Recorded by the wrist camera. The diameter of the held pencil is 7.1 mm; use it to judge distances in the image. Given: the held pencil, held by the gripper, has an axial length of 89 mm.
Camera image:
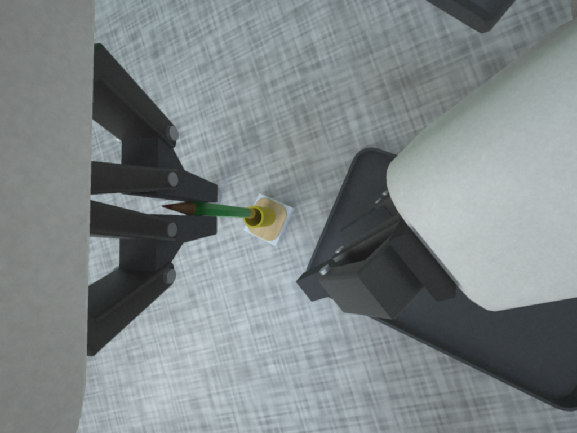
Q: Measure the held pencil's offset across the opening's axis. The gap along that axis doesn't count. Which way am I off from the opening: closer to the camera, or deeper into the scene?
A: Closer to the camera.

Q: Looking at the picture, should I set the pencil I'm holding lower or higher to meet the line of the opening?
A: lower

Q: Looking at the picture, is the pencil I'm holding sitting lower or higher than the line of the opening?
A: higher
